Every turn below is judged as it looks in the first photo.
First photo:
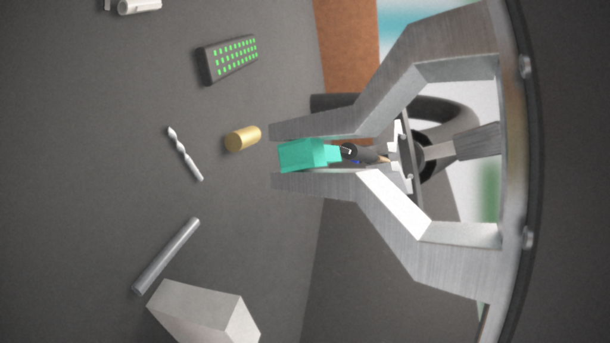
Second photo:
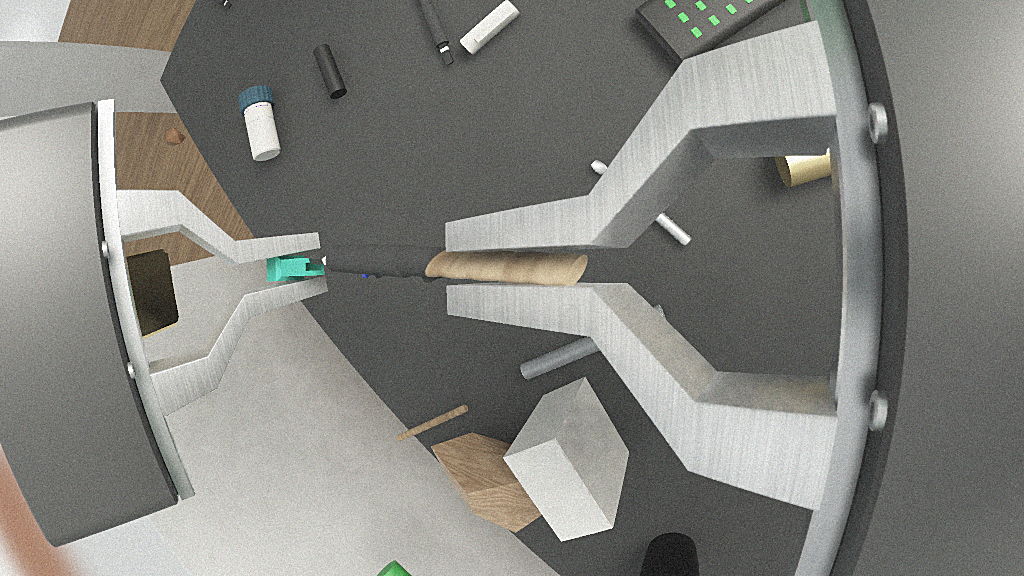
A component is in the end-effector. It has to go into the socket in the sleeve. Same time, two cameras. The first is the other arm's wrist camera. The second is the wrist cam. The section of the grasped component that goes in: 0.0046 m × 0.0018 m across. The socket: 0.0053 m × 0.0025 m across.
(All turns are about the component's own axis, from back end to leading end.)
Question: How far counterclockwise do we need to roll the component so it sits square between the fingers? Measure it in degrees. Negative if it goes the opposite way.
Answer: +30
